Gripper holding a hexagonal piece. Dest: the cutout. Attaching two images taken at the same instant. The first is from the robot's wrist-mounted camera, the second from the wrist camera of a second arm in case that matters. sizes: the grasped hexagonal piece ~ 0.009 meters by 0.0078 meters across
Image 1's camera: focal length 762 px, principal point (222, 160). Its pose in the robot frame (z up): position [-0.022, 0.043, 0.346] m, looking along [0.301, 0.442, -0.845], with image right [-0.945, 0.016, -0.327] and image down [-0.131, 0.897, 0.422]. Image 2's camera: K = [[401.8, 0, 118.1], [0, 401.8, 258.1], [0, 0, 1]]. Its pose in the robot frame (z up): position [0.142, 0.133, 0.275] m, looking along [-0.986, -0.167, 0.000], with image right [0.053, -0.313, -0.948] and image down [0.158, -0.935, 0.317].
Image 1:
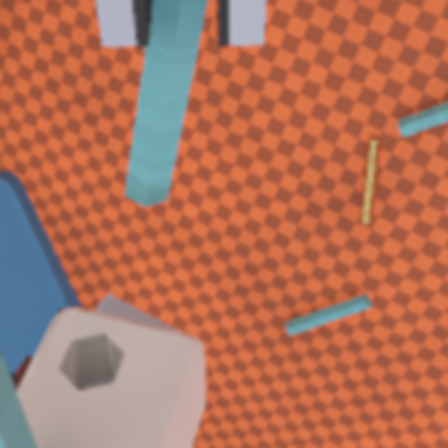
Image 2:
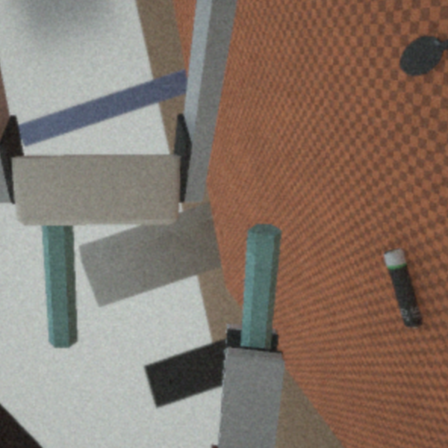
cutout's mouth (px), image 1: (92, 361)
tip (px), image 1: (146, 190)
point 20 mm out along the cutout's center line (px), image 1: (74, 285)
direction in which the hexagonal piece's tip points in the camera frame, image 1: [-0.19, 0.72, 0.67]
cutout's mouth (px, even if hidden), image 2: (141, 219)
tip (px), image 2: (264, 229)
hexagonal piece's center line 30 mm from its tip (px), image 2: (257, 318)
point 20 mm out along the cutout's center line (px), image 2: (140, 285)
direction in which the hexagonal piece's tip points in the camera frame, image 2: [-0.09, -0.90, -0.44]
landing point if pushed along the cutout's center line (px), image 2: (265, 219)
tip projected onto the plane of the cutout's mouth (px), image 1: (147, 200)
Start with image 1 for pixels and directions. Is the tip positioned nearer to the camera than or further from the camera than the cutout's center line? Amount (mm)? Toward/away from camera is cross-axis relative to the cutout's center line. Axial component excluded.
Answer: further, 31.7 mm
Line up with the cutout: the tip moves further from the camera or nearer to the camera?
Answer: nearer
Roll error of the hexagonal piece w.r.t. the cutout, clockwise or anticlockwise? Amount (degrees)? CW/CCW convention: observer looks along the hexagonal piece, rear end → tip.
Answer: anticlockwise, 15 degrees
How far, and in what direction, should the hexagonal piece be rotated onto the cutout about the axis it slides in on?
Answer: 15 degrees clockwise
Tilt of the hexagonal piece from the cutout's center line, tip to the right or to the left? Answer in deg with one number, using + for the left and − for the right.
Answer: 11
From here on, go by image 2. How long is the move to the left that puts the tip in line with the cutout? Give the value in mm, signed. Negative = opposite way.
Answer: 34.1
